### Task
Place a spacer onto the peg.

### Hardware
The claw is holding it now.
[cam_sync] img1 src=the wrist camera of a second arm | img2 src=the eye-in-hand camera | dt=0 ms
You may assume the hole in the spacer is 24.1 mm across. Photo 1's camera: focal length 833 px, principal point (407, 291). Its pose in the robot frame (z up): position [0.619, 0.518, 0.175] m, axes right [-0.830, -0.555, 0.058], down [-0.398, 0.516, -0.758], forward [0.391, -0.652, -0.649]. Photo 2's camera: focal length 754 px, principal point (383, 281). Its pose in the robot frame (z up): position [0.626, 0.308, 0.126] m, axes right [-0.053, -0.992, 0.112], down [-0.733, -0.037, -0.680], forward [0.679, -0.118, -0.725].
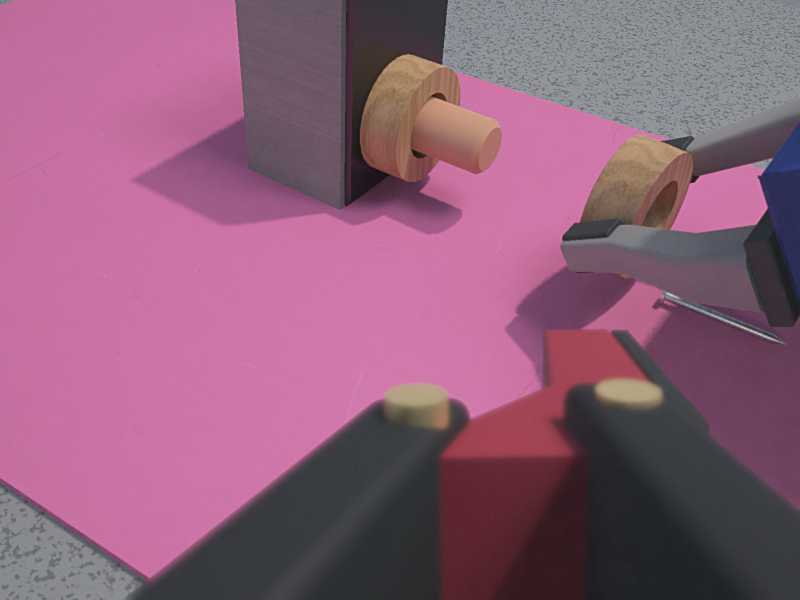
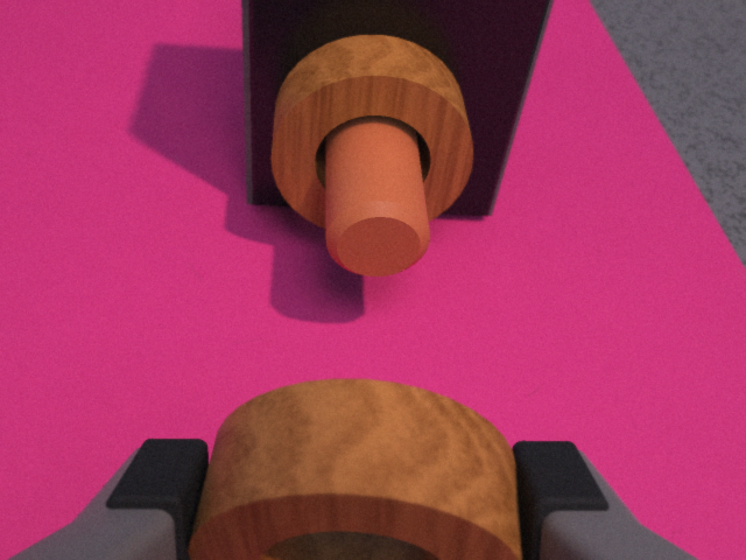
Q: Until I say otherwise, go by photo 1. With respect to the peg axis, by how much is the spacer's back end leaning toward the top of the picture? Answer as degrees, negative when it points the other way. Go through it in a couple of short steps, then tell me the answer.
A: Leading end at (613, 197)
10 mm back along its center line: (641, 210)
If it were straight, that would be at (643, 208)
The difference has a component of 2.0 px toward the bottom of the picture
At about 3.31 px/mm, that's 2.0 / 3.31 = 0.6 mm
Its back end leans asin(0.6 / 10) = 3° that way, so its leading end points toward the top of the picture
So: -3

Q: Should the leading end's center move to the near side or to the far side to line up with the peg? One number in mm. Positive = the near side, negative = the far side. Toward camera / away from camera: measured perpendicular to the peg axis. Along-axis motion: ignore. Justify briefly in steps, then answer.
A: Photo 1: leading end at (613, 197), peg at (490, 149)
Photo 2: leading end at (364, 466), peg at (378, 248)
Let g be the gap along the axis, d the offset away from photo 1's camera, and s the offset downward in photo 1
s ≈ 0.2 mm
In photo 1 it looks 41.3 mm out along the axis: 0.93 g + 0.37 d = 41.3
In photo 2 it looks -4.2 mm across the axis (right is positive): 0.74 d - 0.67 s = -4.2
Solving: g = 46.6 mm, d = -5.5 mm
So: -5.5

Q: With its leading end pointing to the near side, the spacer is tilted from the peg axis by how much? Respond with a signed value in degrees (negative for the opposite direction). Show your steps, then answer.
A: If it were straight, the spacer would be seen about 77° from end-on
It's seen about 72° from end-on
Its back end leans 77 - 72 = 5° to the near side, so its leading end points to the far side
So: -5
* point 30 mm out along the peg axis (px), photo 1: (570, 179)
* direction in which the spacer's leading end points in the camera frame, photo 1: [-0.76, -0.45, 0.46]
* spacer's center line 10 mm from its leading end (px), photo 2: (358, 534)
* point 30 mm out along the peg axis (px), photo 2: (388, 381)
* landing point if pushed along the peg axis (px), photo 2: (354, 236)
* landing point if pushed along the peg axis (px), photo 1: (484, 147)

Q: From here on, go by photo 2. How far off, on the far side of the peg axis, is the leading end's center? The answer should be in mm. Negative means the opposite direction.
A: -3.3

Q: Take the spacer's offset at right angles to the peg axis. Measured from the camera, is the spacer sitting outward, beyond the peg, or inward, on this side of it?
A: Inward
